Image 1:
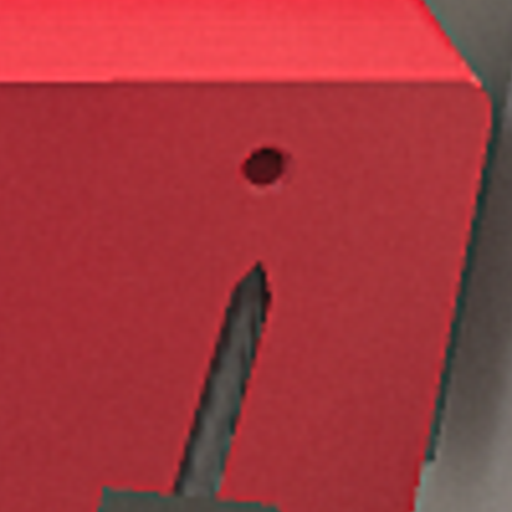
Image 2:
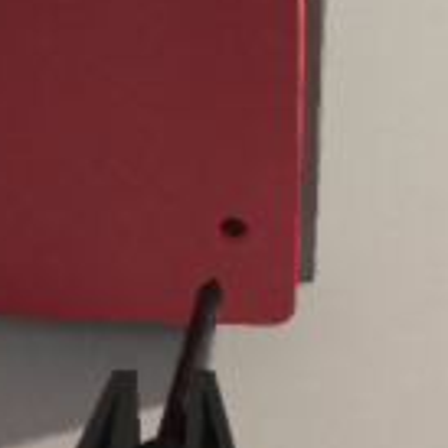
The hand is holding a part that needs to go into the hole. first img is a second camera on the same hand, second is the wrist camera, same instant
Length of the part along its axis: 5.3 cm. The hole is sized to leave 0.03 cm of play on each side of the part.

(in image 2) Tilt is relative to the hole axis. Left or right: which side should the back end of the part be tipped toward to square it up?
Right
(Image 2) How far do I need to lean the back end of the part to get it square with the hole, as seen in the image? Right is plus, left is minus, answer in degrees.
3°
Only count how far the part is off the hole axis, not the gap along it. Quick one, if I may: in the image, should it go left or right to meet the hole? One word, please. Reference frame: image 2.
right
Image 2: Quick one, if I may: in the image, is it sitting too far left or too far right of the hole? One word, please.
left
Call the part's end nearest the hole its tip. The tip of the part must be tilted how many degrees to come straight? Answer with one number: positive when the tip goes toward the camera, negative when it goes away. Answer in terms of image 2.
+23°
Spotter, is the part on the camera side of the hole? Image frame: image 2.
Yes
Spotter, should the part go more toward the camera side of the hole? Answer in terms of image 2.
No
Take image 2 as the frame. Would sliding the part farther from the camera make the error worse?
No
